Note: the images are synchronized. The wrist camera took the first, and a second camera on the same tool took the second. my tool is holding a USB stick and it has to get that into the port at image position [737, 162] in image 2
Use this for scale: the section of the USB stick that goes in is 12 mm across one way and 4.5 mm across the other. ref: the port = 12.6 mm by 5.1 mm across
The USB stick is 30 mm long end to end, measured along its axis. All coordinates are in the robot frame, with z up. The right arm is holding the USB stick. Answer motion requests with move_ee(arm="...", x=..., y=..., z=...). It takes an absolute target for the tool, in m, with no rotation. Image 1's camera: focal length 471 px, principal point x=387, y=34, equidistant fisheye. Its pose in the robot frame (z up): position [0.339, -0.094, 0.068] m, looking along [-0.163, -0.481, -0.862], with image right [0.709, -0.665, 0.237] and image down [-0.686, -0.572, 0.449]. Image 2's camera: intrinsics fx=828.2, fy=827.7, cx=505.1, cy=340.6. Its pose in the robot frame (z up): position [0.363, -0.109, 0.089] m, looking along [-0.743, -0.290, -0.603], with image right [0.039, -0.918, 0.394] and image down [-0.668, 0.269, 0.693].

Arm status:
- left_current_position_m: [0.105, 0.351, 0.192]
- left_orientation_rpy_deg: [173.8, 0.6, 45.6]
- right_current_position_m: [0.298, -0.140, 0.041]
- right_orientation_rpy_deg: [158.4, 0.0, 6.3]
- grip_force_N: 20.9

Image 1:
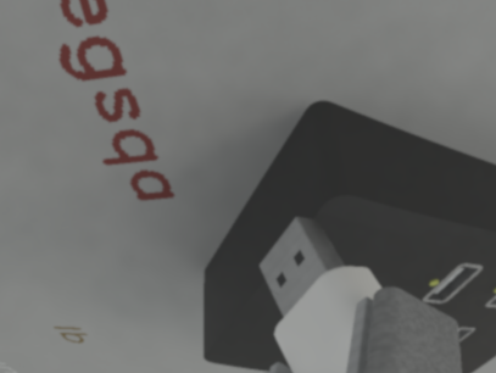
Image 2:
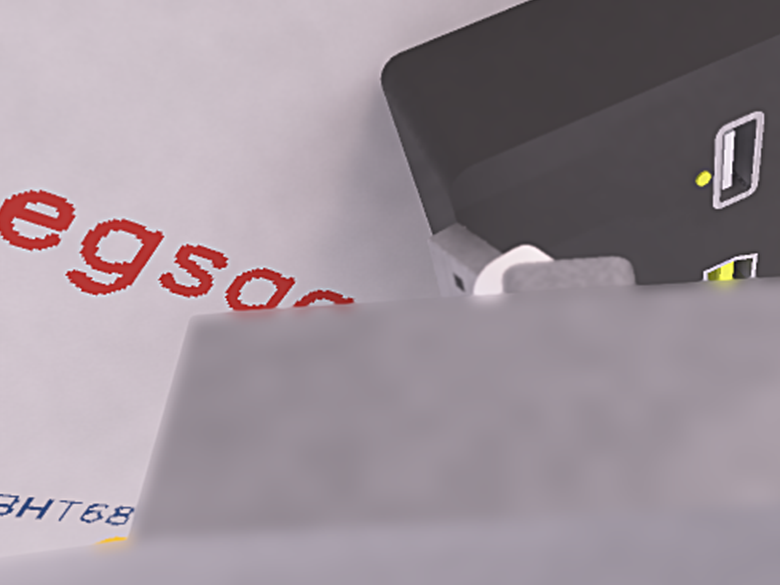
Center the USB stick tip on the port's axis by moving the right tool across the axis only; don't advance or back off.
move_ee(arm="right", x=0.301, y=-0.182, z=0.041)
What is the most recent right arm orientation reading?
[158.4, 0.0, 6.3]
